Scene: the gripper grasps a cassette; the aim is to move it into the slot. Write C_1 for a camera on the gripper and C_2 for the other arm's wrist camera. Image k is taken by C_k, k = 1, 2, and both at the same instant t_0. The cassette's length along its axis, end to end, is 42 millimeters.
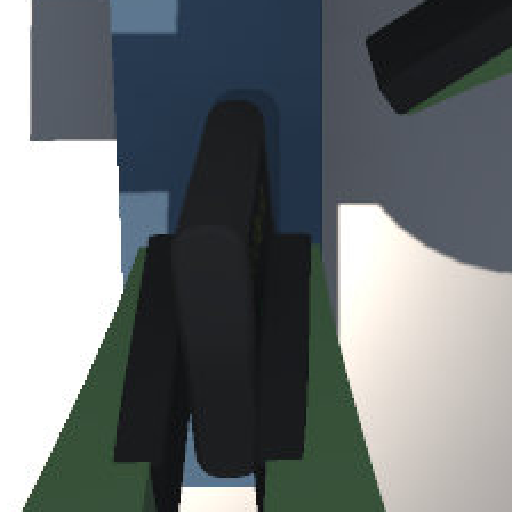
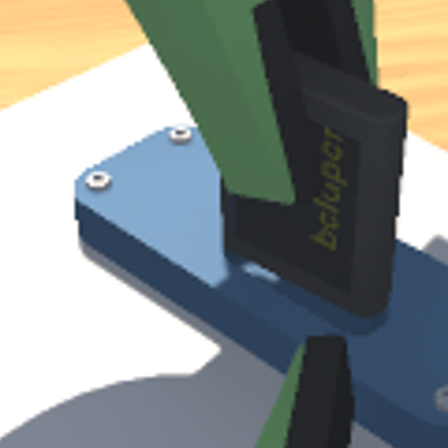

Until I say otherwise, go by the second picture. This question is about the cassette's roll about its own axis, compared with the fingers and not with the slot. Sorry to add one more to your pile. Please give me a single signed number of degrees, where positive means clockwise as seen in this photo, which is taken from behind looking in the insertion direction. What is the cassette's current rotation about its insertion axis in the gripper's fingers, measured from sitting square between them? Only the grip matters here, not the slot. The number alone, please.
-4.0
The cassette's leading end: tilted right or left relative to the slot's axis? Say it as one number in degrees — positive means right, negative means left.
0.0
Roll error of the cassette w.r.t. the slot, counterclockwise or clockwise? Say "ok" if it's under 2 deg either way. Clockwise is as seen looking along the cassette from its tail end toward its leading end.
Counterclockwise
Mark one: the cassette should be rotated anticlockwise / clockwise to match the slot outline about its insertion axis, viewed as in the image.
clockwise
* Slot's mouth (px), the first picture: (246, 196)
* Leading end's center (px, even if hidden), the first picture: (244, 202)
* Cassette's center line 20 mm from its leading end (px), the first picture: (233, 267)
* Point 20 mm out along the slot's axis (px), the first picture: (236, 260)
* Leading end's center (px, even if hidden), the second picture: (304, 271)
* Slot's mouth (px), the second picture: (303, 278)
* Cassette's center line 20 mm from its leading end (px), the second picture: (307, 182)
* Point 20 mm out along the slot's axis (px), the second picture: (306, 191)
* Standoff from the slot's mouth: 2 mm
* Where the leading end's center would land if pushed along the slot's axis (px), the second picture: (304, 278)
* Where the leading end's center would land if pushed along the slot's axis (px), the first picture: (245, 197)
